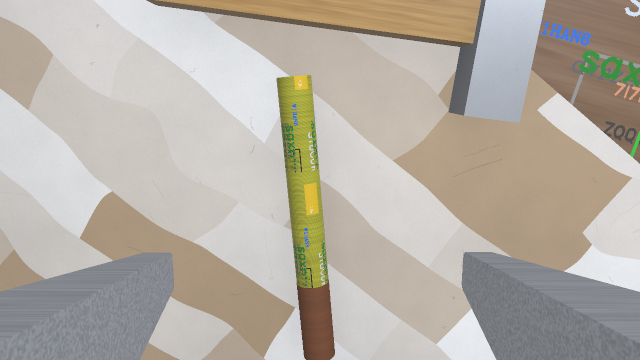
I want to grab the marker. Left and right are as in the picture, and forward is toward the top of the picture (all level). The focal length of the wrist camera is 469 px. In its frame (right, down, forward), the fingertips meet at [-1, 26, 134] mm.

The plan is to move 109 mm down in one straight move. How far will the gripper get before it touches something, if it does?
About 101 mm

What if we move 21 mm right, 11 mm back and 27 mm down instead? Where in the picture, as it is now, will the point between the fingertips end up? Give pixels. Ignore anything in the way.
[377, 270]

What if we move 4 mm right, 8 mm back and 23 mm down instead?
[328, 265]

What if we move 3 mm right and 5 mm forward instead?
[329, 252]

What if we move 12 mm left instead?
[274, 269]

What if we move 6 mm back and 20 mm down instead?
[318, 263]

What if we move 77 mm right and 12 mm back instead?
[580, 308]

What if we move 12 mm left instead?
[275, 269]
